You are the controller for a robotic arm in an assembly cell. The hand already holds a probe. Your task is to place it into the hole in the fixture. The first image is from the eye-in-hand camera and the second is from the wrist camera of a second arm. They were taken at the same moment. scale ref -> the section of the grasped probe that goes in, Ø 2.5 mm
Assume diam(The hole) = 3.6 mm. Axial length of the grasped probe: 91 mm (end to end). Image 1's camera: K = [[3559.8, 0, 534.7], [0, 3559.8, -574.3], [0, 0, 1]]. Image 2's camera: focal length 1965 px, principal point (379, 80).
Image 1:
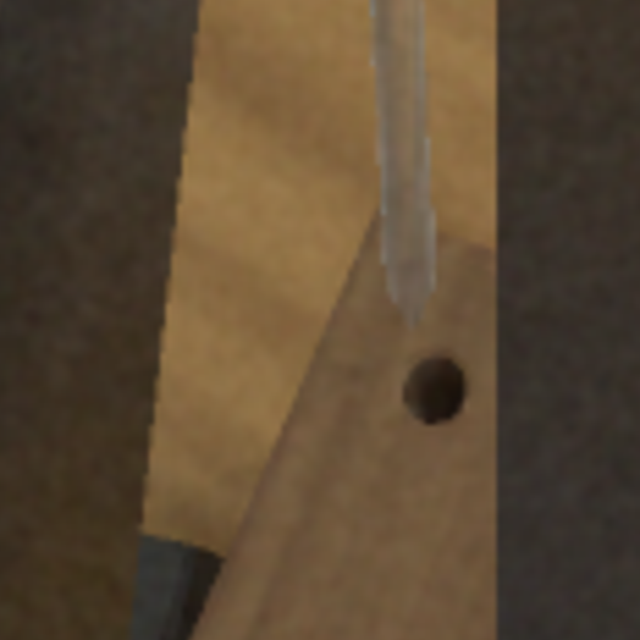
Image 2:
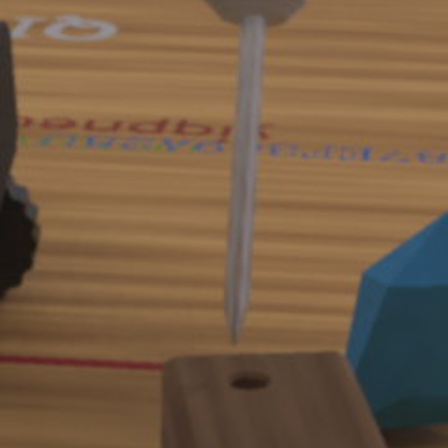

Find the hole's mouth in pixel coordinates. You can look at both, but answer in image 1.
(431, 388)

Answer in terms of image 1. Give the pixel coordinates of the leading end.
(412, 326)

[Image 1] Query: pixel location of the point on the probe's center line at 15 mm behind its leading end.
(403, 143)

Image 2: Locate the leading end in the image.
(233, 344)

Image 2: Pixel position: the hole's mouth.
(248, 380)

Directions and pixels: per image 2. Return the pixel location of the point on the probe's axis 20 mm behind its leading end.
(245, 143)

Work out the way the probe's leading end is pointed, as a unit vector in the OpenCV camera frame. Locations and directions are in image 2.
[-0.04, 0.97, -0.24]

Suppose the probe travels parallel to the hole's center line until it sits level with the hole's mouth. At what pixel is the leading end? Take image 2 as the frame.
(232, 371)

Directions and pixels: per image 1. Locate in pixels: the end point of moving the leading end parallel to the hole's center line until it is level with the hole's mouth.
(429, 338)

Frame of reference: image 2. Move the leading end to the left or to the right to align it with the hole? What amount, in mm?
2 mm right

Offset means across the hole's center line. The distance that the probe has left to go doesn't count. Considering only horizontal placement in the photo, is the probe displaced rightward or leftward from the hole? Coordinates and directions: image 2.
It's displaced leftward.

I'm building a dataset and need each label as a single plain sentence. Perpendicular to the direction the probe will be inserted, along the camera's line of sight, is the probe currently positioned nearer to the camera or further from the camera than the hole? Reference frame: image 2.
It is positioned further from the camera.

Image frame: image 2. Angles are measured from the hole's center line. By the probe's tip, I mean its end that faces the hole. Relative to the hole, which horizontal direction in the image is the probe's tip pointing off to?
Left

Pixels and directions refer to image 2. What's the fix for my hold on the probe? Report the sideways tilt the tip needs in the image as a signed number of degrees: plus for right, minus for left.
2°

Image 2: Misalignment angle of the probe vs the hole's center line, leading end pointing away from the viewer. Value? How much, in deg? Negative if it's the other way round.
-28

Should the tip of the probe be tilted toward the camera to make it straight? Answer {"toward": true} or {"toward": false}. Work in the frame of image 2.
{"toward": false}
